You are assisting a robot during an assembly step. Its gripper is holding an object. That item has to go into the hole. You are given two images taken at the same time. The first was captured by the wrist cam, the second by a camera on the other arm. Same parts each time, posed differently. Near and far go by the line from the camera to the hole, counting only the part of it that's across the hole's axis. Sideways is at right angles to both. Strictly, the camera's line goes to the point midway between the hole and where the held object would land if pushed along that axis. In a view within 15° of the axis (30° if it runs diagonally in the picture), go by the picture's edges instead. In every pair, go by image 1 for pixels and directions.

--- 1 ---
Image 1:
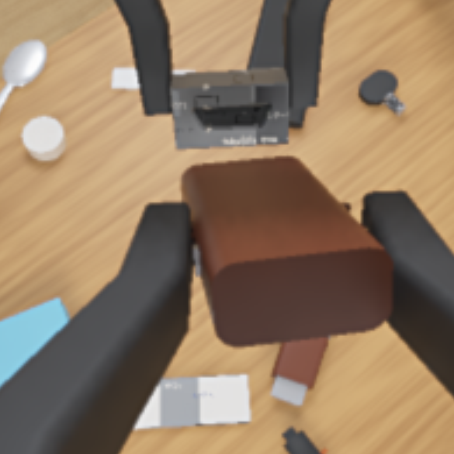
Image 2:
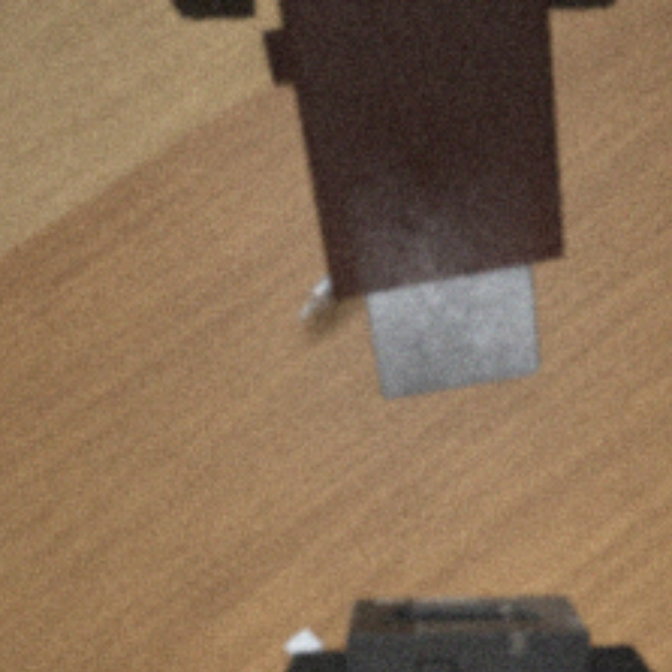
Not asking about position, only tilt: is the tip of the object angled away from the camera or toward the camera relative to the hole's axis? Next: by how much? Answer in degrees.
away, 6°
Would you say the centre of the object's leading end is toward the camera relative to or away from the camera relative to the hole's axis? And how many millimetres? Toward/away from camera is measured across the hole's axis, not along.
away, 4.6 mm
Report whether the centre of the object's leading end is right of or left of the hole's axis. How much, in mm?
right, 0.1 mm
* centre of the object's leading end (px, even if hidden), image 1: (235, 175)
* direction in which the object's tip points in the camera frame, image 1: [-0.14, -0.39, 0.91]

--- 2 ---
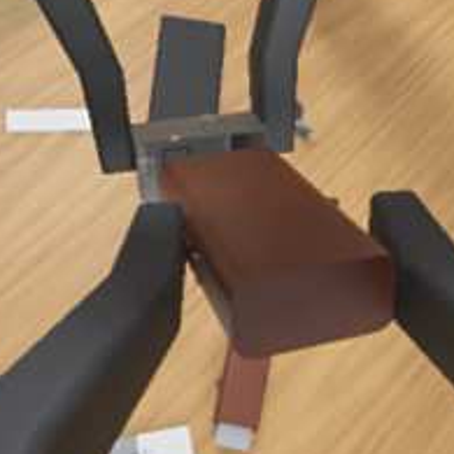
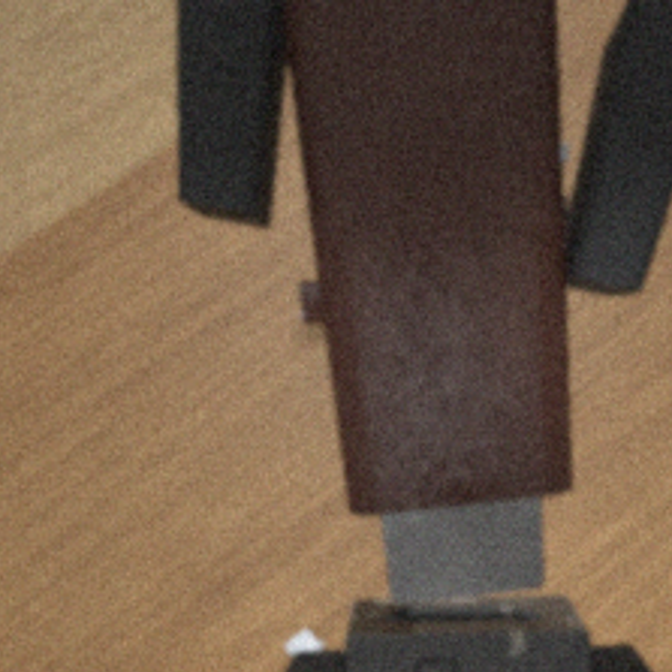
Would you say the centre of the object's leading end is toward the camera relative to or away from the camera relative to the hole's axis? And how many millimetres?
toward, 2.8 mm
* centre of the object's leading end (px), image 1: (205, 165)
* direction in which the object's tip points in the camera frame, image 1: [-0.28, -0.45, 0.85]

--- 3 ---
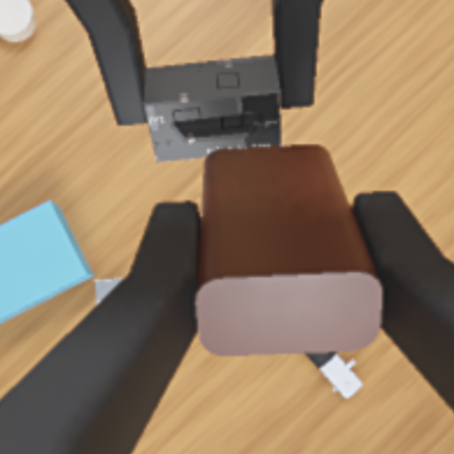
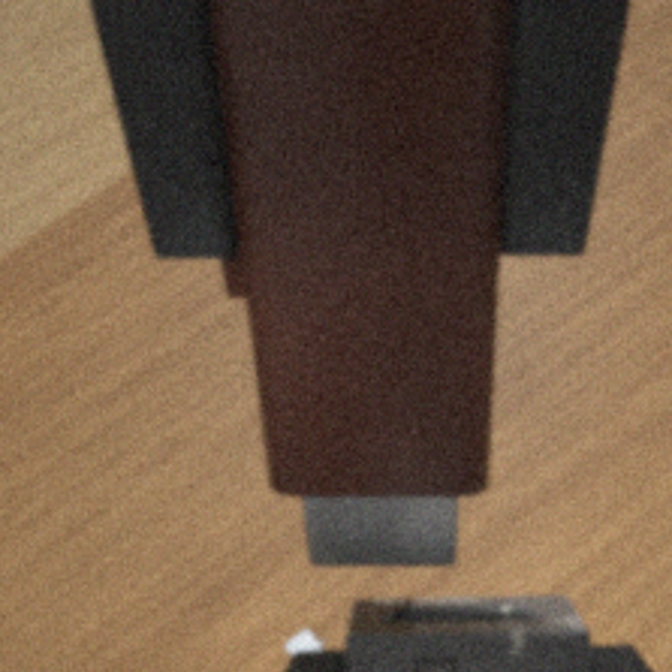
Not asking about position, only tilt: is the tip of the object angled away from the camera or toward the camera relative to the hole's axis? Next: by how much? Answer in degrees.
away, 17°
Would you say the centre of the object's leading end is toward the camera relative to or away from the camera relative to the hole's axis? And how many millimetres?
away, 4.0 mm
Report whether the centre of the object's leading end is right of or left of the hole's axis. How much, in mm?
right, 10.5 mm
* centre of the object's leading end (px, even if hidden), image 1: (264, 156)
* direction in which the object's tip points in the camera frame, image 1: [0.00, -0.50, 0.87]

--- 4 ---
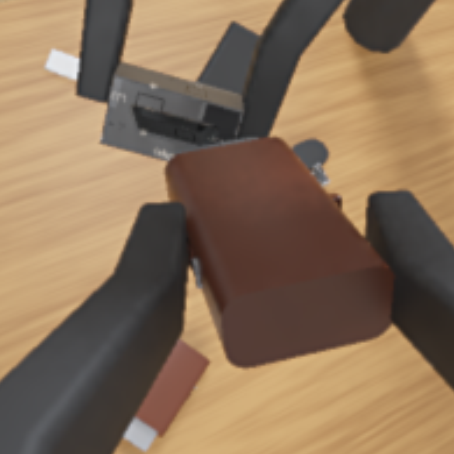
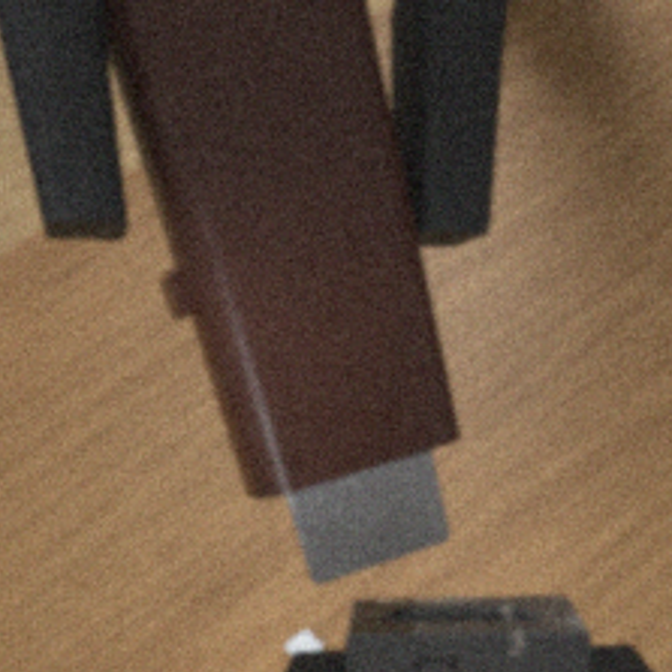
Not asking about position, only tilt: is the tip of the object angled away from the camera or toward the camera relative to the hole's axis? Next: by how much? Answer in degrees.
toward, 3°
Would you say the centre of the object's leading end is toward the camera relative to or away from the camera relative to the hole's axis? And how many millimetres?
away, 2.9 mm
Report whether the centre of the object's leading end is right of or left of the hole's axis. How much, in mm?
right, 10.6 mm
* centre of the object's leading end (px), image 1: (216, 153)
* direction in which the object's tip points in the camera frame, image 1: [-0.23, -0.52, 0.83]

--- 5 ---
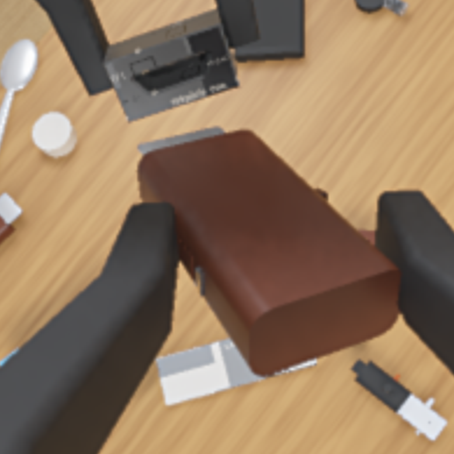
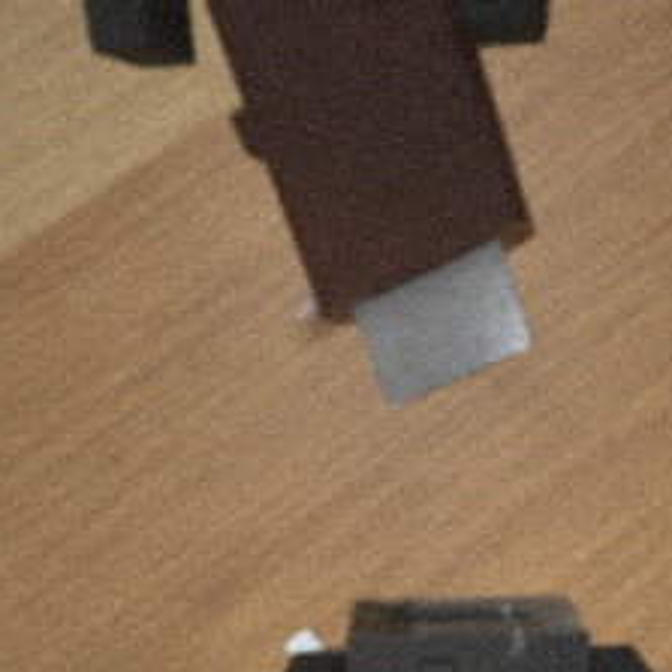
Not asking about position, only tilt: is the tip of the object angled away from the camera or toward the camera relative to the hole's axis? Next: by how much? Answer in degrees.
toward, 1°
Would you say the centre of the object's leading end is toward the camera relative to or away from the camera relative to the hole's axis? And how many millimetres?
away, 5.8 mm
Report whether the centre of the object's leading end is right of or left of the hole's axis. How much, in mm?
right, 2.1 mm
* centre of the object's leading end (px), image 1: (179, 144)
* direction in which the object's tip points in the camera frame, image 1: [-0.40, -0.55, 0.73]
